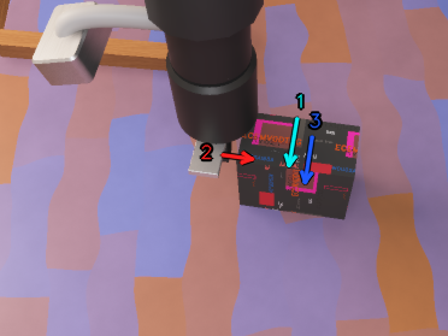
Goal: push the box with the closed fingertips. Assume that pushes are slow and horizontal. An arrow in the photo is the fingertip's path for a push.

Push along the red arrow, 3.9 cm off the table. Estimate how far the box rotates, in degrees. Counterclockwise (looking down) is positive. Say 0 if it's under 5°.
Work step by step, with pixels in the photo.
The push goes from (222, 155) to (251, 159).
In the photo, it goes mostly right.
The center of mass is at (297, 167).
The push's line passes through the center of mass.
Pushing right, through the center of mass, slides it with almost no turn.
Answer: 0
